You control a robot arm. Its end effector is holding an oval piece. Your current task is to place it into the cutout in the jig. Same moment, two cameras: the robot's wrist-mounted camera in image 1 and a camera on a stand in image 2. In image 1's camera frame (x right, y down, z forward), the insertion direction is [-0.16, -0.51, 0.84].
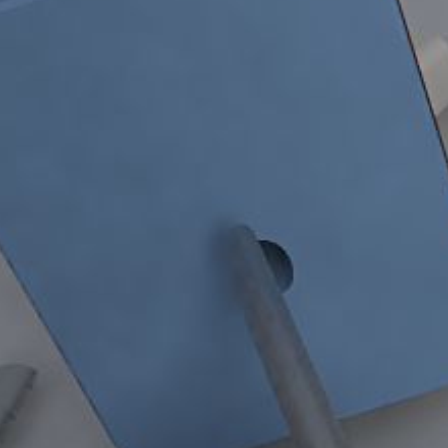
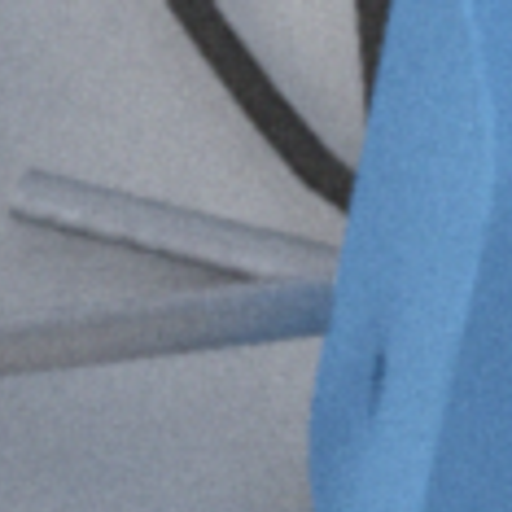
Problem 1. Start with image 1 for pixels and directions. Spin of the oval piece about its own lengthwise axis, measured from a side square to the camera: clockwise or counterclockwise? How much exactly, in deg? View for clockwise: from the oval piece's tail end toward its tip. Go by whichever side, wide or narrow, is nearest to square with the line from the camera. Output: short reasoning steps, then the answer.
Across its tip, its midline runs from (220, 255) to (258, 246)
Square to the camera, that would run from (221, 258) to (257, 243)
So it's rolled about 14° clockwise
So: 14° clockwise
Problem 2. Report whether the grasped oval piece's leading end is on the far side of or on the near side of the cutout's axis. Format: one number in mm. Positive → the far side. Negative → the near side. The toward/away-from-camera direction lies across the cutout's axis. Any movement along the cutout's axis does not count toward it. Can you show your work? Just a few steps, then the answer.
Image 1: tip at (239, 251), cutout at (269, 267)
Image 2: tip at (325, 304), cutout at (376, 385)
Let g be the gap along the axis, d the offset away from image 1's camera, and s the offset to the right in image 1
s ≈ -4.2 mm
In image 1 it looks -3.0 mm out along the axis: 0.61 g + 0.79 d + 0.01 s = -3.0
In image 2 it looks 6.8 mm out along the axis: 0.98 g + 0.14 d - 0.11 s = 6.8
Solving: g = 7.9 mm, d = -9.8 mm
So: -9.8
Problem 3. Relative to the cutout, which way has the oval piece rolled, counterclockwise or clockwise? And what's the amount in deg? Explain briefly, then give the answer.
Across its tip, its midline runs from (220, 255) to (258, 246)
Matched to the cutout, that would run from (222, 259) to (257, 242)
So it's rolled about 15° clockwise
So: 15° clockwise
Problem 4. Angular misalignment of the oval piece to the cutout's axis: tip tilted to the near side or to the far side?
Near side
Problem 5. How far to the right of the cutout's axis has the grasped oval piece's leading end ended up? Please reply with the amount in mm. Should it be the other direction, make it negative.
-4.2
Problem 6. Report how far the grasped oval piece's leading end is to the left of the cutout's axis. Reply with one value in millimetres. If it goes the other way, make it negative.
4.2
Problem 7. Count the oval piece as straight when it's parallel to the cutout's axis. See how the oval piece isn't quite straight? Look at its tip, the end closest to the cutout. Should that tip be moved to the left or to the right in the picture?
Right
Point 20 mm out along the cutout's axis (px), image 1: (278, 352)
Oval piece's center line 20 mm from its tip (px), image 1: (276, 338)
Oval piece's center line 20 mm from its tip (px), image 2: (162, 325)
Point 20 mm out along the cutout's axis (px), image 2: (212, 377)
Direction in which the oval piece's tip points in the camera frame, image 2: [0.99, -0.14, 0.08]
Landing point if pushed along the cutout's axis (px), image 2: (390, 307)
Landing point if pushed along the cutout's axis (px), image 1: (237, 220)
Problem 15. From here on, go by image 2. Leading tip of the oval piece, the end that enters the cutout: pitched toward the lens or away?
Away
